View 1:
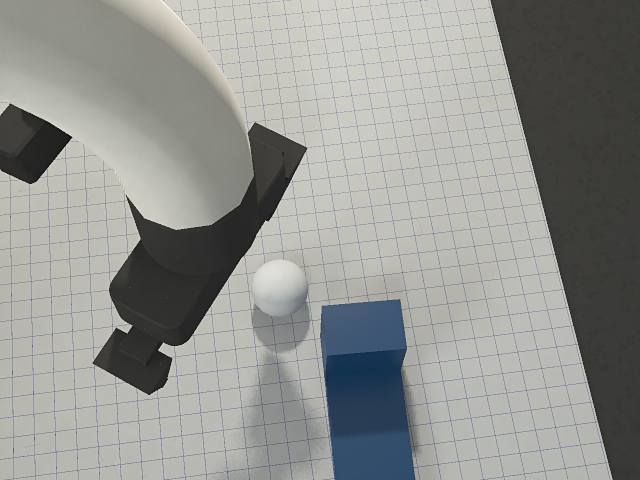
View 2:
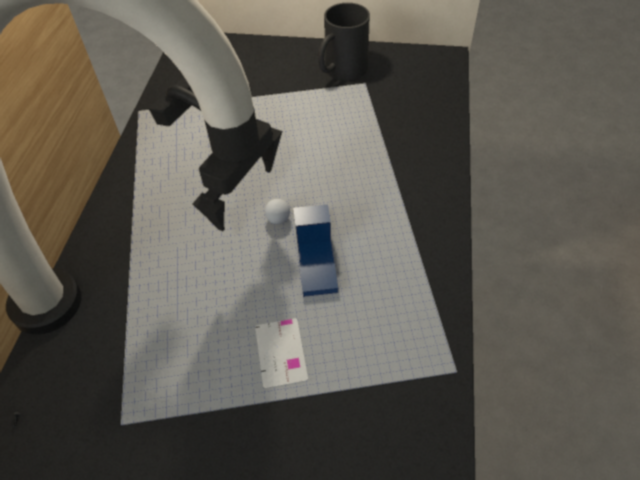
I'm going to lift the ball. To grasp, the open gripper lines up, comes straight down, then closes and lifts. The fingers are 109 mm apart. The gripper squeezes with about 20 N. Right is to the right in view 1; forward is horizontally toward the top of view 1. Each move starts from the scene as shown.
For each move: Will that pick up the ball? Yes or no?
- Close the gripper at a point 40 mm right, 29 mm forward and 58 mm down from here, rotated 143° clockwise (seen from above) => Yes
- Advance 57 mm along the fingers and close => No
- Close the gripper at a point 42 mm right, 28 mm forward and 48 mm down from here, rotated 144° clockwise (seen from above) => No
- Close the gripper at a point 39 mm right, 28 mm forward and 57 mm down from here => Yes
